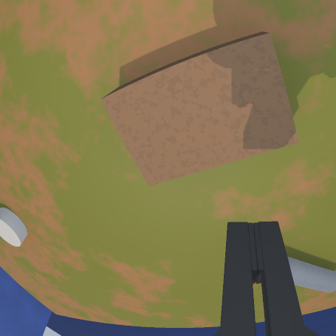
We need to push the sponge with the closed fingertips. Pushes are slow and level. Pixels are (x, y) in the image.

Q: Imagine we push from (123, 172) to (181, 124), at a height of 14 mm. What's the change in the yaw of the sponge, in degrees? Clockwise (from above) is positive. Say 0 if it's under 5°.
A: 0

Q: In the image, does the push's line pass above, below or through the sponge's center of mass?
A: Through it

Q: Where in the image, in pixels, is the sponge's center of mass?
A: (201, 110)

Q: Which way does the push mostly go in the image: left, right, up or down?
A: right
